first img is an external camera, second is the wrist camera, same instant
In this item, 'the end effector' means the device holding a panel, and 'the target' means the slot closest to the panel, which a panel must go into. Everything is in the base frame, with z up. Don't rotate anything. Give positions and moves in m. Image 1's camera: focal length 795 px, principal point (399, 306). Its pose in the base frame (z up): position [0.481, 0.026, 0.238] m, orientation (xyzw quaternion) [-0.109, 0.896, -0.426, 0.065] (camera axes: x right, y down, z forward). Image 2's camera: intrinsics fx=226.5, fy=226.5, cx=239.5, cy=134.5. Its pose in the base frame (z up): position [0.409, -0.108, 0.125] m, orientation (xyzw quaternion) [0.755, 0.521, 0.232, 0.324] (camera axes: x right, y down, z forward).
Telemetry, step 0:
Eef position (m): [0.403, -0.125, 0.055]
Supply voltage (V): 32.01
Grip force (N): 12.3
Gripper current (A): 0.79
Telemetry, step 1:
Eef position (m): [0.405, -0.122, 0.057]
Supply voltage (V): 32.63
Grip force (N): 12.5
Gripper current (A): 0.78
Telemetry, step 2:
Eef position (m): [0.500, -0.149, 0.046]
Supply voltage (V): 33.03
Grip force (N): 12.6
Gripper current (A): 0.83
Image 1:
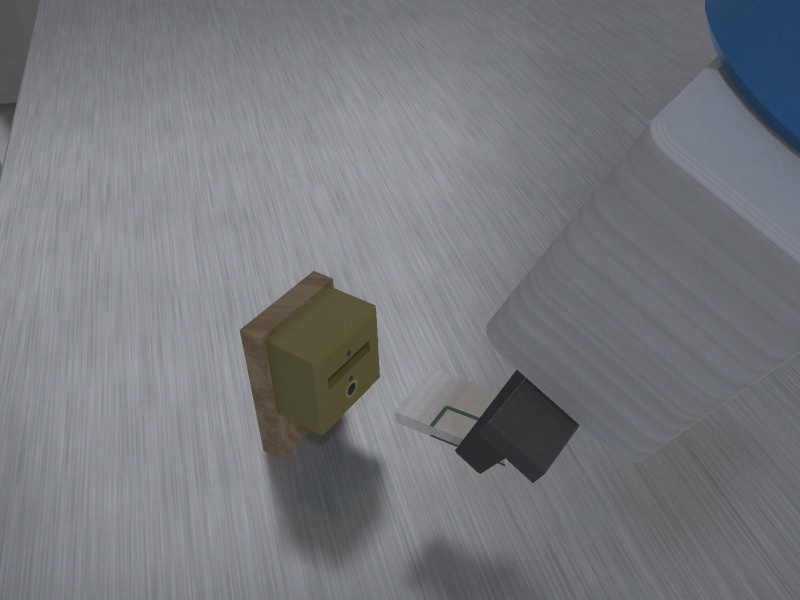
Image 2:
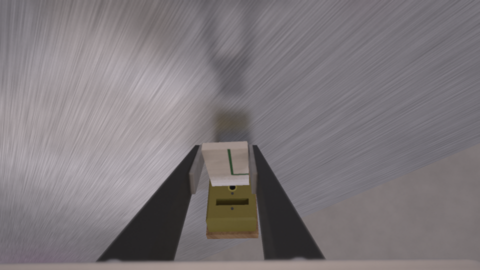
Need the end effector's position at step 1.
[0.405, -0.122, 0.057]
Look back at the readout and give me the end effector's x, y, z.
[0.500, -0.149, 0.046]
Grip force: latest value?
12.6 N
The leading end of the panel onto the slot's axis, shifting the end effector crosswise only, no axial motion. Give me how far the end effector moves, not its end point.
[0.000, 0.000, 0.000]
